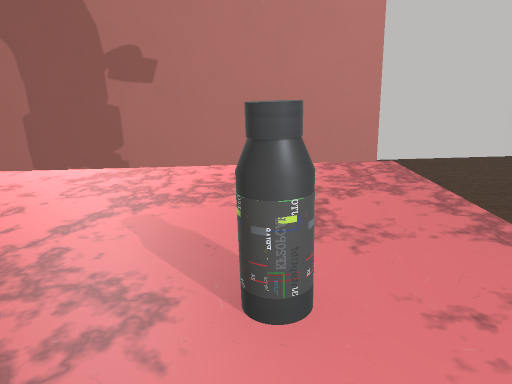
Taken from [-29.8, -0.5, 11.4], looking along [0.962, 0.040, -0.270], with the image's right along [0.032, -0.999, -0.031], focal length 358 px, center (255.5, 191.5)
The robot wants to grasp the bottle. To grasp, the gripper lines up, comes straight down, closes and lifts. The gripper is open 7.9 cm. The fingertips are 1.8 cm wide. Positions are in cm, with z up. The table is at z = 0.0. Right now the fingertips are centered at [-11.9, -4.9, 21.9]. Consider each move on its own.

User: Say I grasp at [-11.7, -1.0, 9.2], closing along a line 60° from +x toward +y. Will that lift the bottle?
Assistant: Yes

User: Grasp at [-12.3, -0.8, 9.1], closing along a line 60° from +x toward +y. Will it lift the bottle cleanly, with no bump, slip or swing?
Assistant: Yes

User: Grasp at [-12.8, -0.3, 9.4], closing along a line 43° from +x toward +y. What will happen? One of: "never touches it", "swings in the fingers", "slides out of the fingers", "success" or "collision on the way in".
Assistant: success

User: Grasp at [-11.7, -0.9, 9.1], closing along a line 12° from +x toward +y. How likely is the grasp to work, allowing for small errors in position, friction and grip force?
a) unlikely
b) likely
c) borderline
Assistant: b

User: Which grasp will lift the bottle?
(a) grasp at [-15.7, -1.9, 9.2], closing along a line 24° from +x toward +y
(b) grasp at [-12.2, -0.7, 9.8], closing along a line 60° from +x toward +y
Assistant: (b)

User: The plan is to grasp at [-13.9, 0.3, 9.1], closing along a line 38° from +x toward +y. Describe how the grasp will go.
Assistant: A finger catches its edge, and pushes it aside.

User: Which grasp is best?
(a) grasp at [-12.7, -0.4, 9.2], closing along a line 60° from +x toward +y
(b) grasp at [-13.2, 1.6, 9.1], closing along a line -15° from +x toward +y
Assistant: (a)
